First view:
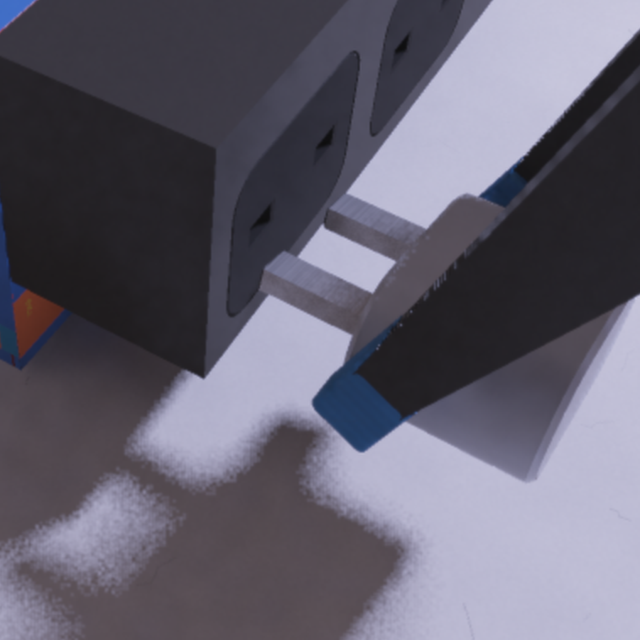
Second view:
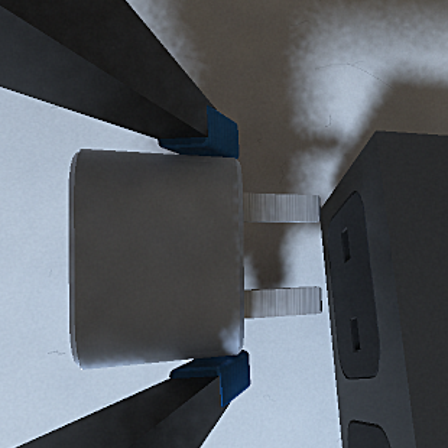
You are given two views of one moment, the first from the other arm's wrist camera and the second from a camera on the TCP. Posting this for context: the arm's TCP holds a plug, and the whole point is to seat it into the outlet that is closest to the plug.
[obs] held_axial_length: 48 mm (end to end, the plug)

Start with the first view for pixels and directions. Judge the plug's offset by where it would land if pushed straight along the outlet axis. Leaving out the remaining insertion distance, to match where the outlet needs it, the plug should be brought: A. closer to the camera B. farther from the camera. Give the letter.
B

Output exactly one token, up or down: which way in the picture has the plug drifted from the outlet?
down

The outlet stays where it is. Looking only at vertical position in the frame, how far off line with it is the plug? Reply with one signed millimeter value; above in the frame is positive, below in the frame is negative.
-7.4 mm
